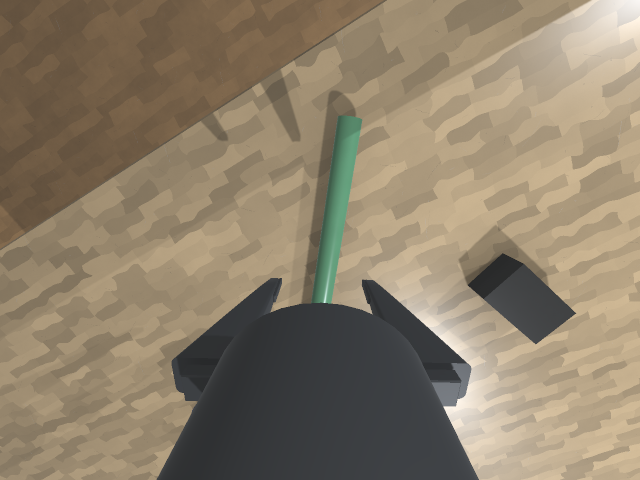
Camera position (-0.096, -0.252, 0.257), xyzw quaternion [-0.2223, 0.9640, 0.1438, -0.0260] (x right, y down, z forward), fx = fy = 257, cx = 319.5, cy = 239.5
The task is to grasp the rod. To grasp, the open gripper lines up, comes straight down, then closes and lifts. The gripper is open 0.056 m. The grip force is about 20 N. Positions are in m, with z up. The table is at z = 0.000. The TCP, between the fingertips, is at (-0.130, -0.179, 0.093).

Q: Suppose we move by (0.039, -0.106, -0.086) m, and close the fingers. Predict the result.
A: It's held firmly, and lifts cleanly.
